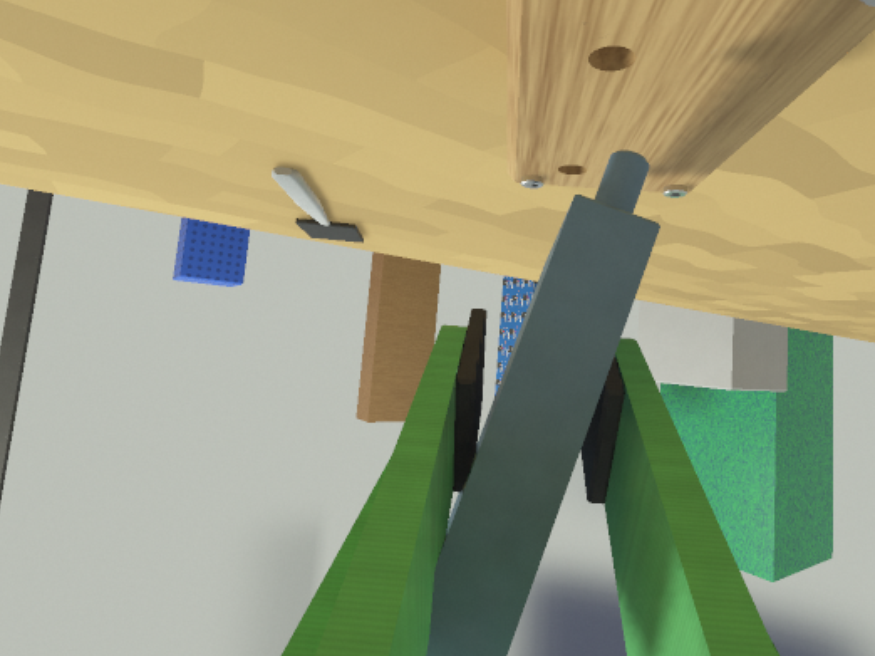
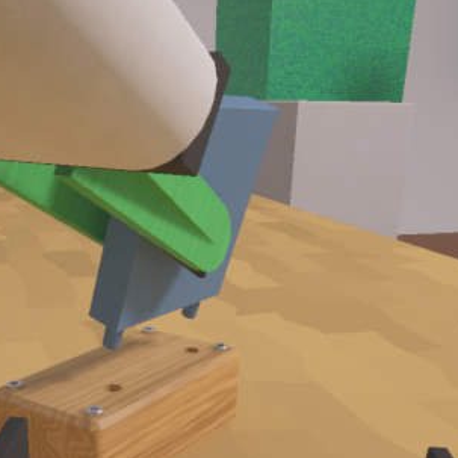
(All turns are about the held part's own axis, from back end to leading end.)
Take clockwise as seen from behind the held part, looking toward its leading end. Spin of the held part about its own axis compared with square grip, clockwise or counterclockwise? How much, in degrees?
0°
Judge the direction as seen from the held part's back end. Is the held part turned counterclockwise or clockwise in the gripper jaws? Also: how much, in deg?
0°
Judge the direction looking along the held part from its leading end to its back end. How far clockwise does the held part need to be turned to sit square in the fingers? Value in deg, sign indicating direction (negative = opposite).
0
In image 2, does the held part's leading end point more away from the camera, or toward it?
away
